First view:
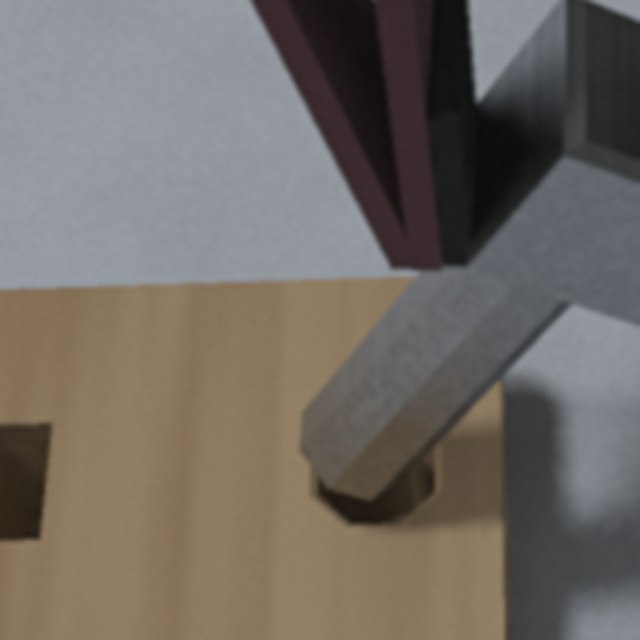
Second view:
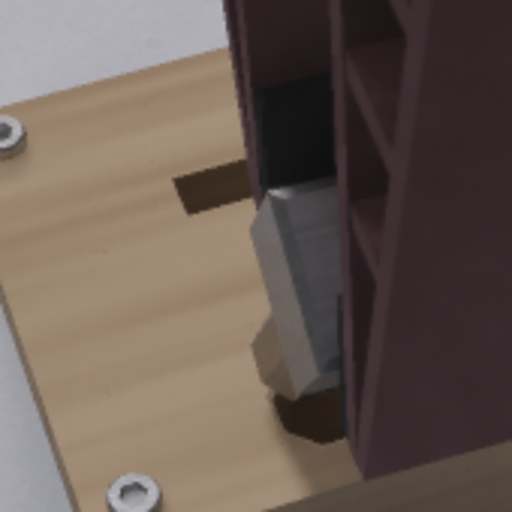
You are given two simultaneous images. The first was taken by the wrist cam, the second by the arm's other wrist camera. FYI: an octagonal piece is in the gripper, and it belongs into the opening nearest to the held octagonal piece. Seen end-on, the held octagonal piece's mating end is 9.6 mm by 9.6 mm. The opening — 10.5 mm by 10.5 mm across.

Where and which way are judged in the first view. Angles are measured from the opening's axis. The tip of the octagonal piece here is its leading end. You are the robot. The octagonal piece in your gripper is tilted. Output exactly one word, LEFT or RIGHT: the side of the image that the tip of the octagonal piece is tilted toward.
LEFT
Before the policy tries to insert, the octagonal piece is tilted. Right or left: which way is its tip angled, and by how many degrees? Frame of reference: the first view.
Left, 30 degrees
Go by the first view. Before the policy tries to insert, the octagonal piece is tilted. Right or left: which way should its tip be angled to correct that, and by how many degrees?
Right, 30 degrees
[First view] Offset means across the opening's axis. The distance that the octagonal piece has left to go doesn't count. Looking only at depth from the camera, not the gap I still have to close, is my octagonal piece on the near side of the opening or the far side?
It's on the near side.
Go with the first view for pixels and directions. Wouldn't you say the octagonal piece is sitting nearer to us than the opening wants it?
Yes
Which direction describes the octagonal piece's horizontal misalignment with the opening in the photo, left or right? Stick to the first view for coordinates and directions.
Left
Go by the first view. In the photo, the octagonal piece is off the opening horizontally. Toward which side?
The left side
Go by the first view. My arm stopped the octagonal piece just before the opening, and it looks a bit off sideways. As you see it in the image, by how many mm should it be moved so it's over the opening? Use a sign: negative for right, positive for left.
-1.6 mm
